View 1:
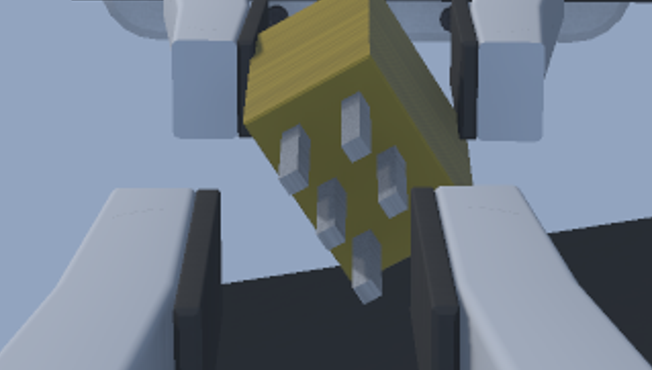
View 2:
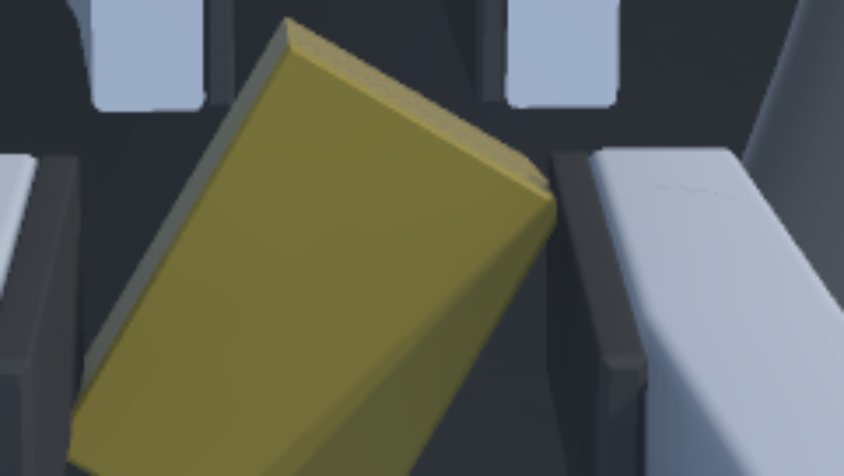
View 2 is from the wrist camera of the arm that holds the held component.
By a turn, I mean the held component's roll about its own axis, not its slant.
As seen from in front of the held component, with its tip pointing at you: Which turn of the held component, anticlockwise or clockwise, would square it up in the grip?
Clockwise

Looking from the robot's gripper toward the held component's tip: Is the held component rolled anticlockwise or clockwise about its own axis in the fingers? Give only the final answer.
Clockwise

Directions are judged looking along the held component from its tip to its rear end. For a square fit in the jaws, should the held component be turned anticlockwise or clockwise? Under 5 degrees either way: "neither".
Clockwise

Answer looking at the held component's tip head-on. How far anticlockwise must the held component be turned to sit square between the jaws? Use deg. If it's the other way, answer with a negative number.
-31
